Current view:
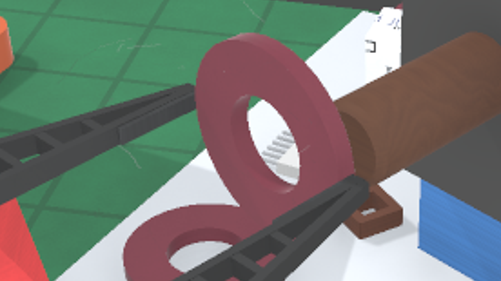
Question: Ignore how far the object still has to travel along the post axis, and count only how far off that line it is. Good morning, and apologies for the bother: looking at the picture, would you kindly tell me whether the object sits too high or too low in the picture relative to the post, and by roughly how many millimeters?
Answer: Too high, by 9.1 mm
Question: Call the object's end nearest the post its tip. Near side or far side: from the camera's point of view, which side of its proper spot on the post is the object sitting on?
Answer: Far side
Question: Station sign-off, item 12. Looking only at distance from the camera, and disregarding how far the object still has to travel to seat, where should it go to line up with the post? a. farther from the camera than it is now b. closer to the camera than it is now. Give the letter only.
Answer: b
